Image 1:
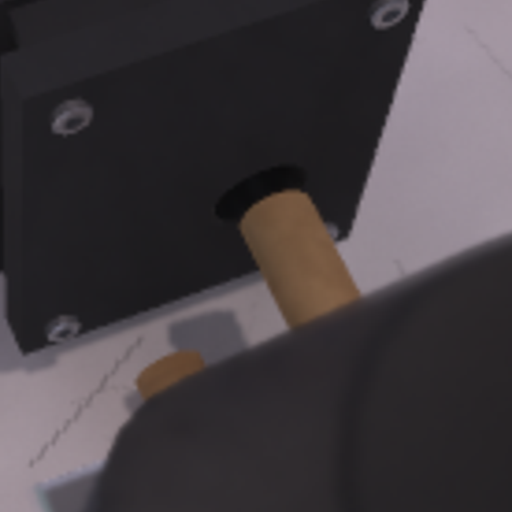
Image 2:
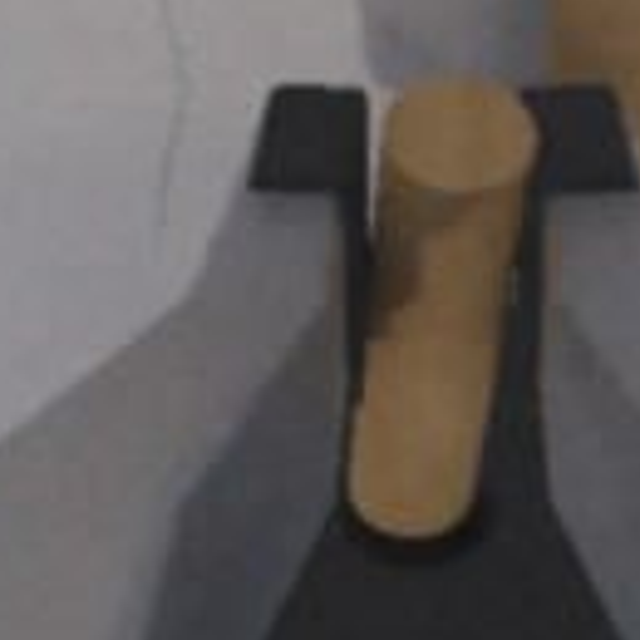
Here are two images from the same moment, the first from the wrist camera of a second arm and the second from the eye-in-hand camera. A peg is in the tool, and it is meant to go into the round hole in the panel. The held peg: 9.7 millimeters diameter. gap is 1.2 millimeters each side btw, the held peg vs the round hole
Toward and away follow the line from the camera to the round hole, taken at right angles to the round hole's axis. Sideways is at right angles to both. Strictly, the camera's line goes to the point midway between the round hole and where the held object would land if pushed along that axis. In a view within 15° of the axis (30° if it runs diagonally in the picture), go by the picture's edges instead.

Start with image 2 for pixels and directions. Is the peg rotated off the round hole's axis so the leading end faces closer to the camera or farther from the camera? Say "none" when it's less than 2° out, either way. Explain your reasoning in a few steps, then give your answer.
If it were straight, the peg would be seen about 37° from end-on
It's seen about 31° from end-on
Its rear end leans 37 - 31 = 6° closer to the camera, so its leading end points farther from the camera
Final answer: Farther
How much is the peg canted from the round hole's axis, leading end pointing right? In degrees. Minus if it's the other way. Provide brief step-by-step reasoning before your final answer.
Leading end at (411, 485)
30 mm back along its center line: (440, 269)
If it were straight, that would be at (406, 232)
The difference has a component of 33.3 px right
At about 14.67 px/mm, that's 33.3 / 14.67 = 2.3 mm
Its rear end leans asin(2.3 / 30) = 4° that way, so its leading end points left
Final answer: -4
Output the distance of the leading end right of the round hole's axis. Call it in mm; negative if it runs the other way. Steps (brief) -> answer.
Leading end at (411, 485), round hole at (417, 505)
Gap along the axis ≈ 3.6 mm
Pushed straight in, it lands at (411, 510)
Its miss has a component of 5.9 px left
Scale that way ≈ 12.56 px/mm
Offset = 5.9 / 12.56 = 0.5 mm
Final answer: -0.5
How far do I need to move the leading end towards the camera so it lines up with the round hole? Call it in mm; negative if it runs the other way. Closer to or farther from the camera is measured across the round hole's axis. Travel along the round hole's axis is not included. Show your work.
Image 2: leading end at (411, 485), round hole at (417, 505)
Image 1: leading end at (275, 215), round hole at (259, 196)
Let g be the gap along the axis, d the offset away from image 2's camera, and s the offset to the right in image 2
s ≈ -0.5 mm
In image 2 it looks 1.7 mm out along the axis: 0.59 g + 0.81 d = 1.7
In image 1 it looks 3.1 mm out along the axis: 0.91 g + 0.4 d - 0.14 s = 3.1
Solving: g = 3.5 mm, d = -0.5 mm
Final answer: -0.5
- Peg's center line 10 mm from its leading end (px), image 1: (307, 277)
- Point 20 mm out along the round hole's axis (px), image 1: (332, 326)
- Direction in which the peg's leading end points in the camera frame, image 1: [-0.27, -0.73, 0.63]
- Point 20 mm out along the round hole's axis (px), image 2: (415, 351)
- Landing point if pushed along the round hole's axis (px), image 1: (262, 193)
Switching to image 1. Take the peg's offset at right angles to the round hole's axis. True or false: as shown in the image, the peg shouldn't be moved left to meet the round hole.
False
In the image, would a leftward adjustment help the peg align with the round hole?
Yes
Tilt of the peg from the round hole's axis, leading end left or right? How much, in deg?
Right, 2°
